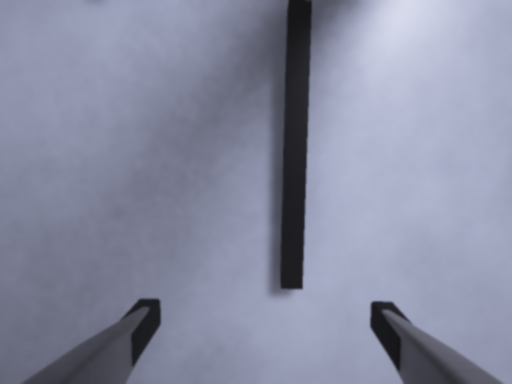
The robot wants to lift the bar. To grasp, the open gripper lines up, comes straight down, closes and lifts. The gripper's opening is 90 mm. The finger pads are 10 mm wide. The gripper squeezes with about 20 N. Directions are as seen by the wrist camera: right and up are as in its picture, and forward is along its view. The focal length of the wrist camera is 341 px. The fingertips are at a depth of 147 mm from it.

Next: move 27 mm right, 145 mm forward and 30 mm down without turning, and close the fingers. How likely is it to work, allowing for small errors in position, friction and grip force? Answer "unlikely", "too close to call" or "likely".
too close to call

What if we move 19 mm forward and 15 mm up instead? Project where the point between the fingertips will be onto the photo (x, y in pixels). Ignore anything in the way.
(264, 269)

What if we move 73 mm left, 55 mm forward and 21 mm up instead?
(139, 244)

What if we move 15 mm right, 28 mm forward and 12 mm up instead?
(293, 269)

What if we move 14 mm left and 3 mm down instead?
(231, 320)

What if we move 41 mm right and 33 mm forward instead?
(341, 291)

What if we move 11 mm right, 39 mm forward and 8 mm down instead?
(283, 302)

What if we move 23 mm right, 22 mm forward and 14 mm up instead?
(309, 269)
